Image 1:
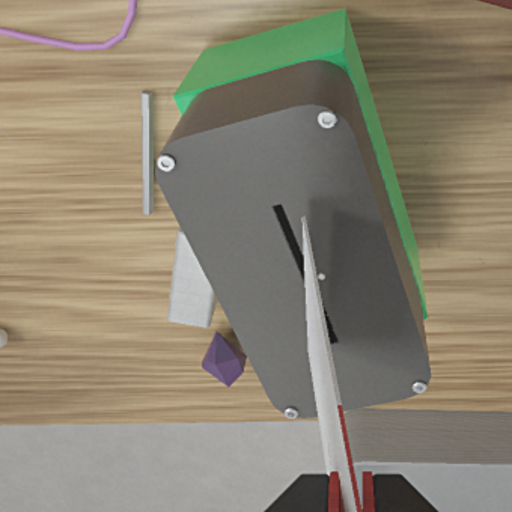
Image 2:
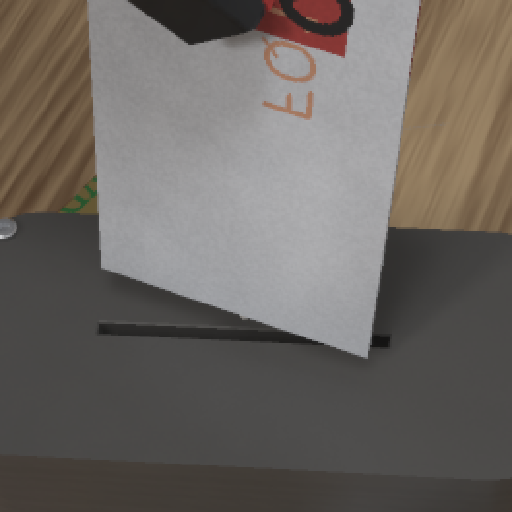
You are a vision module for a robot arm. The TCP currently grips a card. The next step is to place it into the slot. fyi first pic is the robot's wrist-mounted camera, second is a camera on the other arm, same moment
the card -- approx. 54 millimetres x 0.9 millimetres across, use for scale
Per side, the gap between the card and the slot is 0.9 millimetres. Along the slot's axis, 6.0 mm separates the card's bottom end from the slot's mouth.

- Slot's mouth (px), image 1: (307, 279)
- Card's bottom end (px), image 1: (306, 288)
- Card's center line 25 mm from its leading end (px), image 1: (317, 354)
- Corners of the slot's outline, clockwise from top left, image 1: (272, 206), (281, 204), (338, 342), (330, 344)
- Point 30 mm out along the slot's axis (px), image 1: (300, 352)
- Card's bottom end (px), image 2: (233, 311)
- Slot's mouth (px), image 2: (242, 334)
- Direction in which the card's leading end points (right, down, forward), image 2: [-0.09, 0.59, 0.81]
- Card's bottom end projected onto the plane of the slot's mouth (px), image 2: (236, 331)
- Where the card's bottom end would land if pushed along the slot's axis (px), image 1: (308, 275)

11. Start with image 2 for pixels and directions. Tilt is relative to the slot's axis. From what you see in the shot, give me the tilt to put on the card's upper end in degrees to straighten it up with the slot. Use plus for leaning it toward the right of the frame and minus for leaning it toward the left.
-8.2°

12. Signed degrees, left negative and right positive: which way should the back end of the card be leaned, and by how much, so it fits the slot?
-8.2°

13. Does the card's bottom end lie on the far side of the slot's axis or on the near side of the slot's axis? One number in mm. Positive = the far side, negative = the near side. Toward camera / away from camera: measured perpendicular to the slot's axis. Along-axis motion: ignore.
0.8

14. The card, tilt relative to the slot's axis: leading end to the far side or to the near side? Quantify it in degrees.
Near side, 7.3°

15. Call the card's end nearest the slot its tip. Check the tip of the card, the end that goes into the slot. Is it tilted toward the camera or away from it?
Toward the camera

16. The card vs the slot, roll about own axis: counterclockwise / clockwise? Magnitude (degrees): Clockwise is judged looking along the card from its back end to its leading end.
Clockwise, 16.5°
